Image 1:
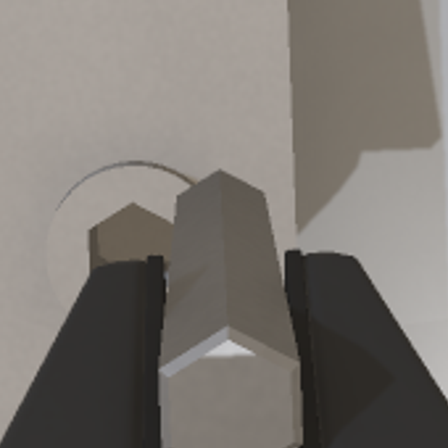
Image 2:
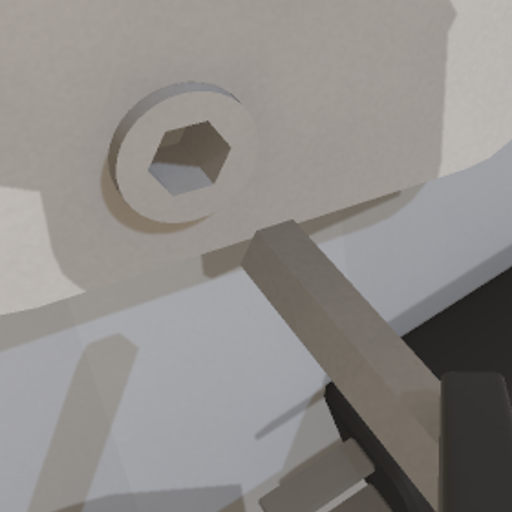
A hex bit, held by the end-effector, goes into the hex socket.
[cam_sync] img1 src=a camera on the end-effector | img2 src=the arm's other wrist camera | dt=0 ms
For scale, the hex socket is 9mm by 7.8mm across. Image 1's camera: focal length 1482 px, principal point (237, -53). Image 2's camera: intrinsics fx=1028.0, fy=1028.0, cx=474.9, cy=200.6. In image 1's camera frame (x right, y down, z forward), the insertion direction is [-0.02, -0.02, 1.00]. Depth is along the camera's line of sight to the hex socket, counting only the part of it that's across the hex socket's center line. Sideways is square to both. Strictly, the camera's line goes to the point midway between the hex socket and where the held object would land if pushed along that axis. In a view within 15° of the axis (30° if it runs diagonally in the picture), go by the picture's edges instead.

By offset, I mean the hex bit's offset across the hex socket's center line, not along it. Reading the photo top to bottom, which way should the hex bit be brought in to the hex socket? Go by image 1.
Toward the bottom
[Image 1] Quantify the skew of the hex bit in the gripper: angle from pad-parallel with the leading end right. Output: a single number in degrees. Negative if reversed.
0
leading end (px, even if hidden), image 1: (221, 218)
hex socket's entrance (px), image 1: (134, 254)
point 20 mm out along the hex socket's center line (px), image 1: (120, 317)
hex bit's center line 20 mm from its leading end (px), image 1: (224, 280)
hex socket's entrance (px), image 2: (190, 158)
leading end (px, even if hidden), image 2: (274, 249)
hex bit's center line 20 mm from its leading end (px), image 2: (372, 365)
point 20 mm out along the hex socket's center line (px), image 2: (277, 262)
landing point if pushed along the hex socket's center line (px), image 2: (237, 206)
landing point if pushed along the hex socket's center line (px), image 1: (220, 196)
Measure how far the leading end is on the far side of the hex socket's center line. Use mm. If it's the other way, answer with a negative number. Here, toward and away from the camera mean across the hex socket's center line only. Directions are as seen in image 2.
+8.9
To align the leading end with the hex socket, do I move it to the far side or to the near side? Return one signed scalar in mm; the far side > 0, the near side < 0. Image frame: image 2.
-8.9
